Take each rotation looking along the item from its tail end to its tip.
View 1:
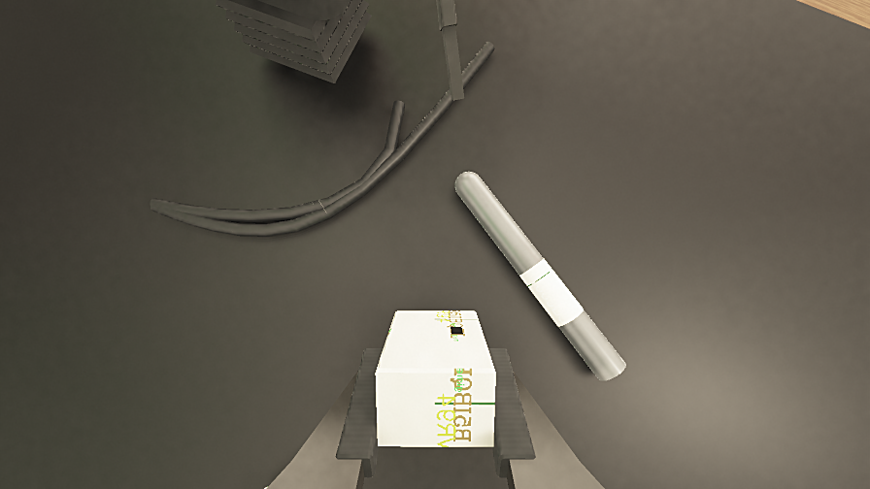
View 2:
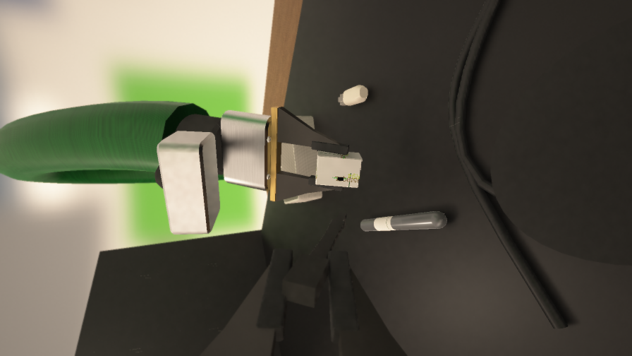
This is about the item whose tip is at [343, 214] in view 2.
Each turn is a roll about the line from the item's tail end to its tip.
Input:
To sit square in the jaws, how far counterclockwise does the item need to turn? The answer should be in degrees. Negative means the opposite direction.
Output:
1.5
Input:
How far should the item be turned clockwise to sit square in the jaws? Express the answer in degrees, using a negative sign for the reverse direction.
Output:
-1.5
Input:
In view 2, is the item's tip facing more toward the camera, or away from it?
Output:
Away
